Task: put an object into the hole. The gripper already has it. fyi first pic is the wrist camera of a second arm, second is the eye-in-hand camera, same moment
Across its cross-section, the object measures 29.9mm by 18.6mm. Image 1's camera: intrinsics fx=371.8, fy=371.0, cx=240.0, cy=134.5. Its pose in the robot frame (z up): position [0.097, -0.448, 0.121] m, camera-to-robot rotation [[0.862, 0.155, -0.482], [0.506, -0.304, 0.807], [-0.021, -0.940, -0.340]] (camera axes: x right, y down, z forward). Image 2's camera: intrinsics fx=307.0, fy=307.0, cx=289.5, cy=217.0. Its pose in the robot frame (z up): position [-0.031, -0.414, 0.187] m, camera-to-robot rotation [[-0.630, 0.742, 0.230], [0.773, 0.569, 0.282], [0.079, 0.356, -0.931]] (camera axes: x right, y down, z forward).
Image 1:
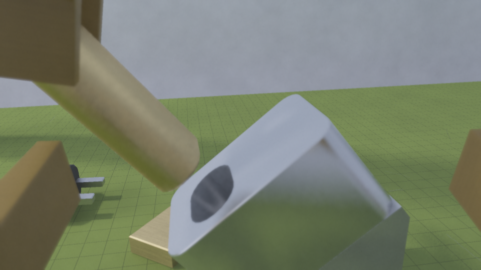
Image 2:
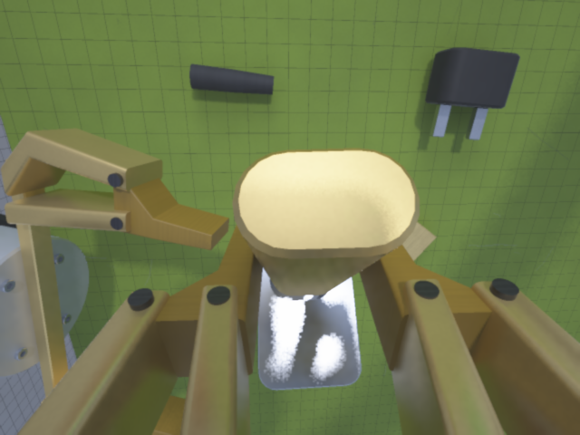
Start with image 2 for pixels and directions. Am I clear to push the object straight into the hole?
No. Swing the object's back end 4° right, pivoting on its tip. Then slide it straight in.
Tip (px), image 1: (181, 164)
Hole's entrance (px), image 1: (211, 191)
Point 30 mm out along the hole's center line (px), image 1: (153, 136)
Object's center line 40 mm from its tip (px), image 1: (93, 84)
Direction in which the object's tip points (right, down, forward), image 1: [0.62, 0.66, 0.42]
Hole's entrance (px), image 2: (301, 279)
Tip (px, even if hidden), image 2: (304, 274)
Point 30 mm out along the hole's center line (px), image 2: (308, 271)
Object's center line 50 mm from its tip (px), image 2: (310, 254)
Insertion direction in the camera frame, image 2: [-0.07, 0.31, 0.95]
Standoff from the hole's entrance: 15.6 mm
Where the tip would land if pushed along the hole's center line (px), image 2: (301, 278)
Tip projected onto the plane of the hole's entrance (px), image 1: (210, 192)

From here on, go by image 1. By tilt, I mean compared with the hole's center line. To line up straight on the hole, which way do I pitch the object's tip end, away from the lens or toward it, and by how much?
Toward the lens, 4°
